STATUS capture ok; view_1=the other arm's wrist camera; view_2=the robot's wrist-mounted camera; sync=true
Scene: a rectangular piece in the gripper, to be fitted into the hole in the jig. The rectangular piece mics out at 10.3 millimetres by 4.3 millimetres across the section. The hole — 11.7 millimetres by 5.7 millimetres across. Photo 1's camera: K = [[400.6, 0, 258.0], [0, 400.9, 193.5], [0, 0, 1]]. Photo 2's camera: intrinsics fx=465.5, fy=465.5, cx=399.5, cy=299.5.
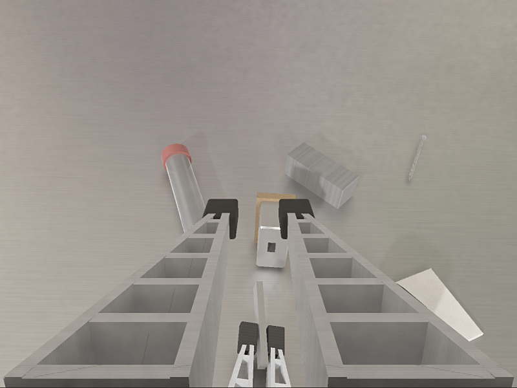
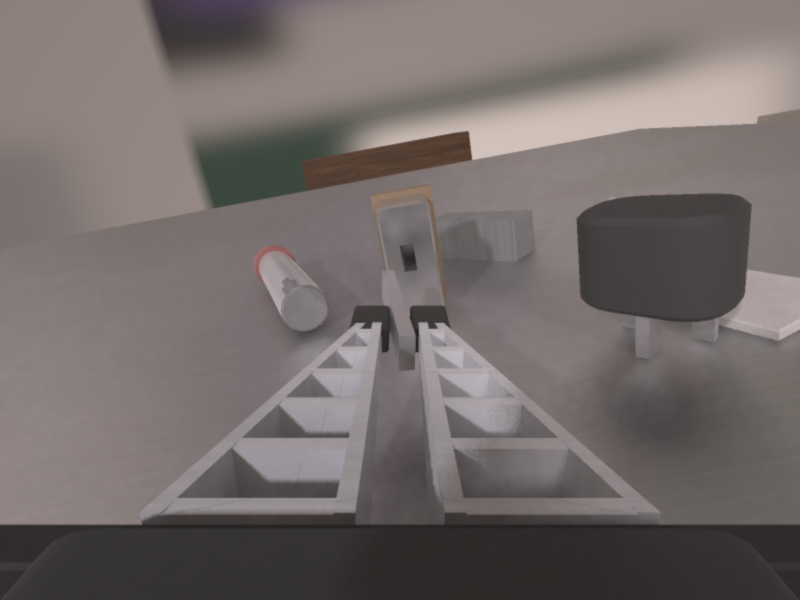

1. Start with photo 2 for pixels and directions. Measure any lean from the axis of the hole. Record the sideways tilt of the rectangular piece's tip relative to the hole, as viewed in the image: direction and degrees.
Left, 7.0°

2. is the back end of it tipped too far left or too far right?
right

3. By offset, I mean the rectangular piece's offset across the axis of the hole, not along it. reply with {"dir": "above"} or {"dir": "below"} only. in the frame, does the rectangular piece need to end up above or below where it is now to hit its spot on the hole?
{"dir": "above"}

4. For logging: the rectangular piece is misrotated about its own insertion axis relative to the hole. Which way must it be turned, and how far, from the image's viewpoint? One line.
counterclockwise 10.0 degrees

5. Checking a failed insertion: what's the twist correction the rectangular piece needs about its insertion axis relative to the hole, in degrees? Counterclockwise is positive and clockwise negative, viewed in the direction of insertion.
10.0°

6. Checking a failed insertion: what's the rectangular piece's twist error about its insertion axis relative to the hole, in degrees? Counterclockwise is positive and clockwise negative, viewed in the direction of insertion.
-10.0°

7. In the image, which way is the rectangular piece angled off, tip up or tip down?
Tip up

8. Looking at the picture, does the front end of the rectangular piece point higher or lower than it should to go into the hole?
higher

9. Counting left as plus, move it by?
-8.1 mm

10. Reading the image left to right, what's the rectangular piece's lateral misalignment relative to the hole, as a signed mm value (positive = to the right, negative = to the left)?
-8.1 mm

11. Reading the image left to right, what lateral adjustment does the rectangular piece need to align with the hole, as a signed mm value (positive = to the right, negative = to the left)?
+8.1 mm
